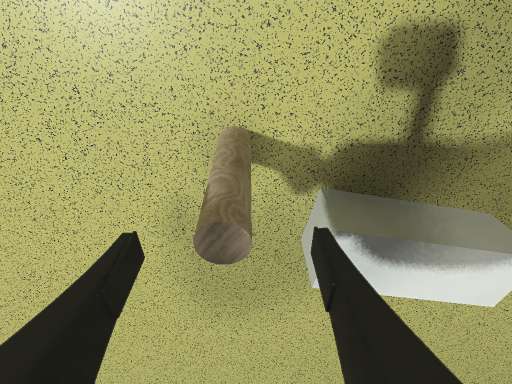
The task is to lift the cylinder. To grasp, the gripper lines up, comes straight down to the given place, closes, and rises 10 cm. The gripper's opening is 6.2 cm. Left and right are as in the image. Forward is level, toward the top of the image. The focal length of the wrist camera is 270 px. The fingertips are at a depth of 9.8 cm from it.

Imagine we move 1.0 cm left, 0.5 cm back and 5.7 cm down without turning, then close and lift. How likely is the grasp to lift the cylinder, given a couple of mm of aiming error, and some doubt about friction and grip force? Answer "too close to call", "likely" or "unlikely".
likely

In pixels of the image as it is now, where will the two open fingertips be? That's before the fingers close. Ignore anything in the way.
(160, 177) and (272, 174)

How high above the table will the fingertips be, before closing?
6.0 cm

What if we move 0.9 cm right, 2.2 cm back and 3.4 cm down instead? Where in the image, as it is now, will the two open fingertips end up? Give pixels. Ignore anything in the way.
(192, 228) and (312, 225)

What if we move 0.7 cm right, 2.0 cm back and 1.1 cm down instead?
(176, 259) and (317, 255)
